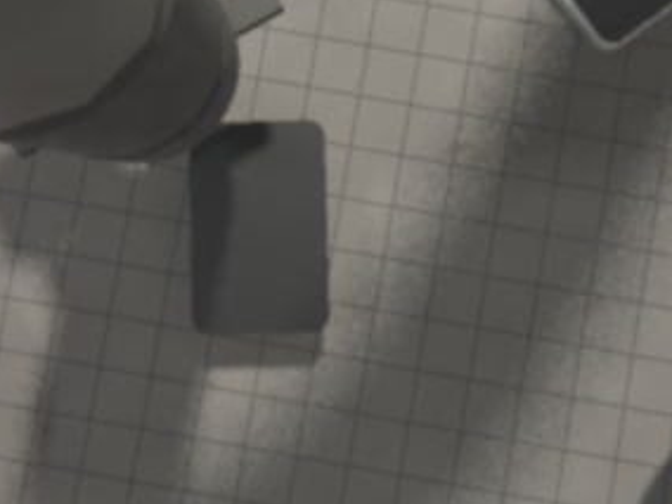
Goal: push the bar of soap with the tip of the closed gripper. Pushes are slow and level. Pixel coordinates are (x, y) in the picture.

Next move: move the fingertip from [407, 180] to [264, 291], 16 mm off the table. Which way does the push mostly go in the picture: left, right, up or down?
left

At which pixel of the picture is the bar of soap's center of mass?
[261, 225]

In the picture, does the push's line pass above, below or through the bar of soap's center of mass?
Below it

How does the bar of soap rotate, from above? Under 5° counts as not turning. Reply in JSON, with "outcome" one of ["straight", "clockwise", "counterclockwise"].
{"outcome": "clockwise"}
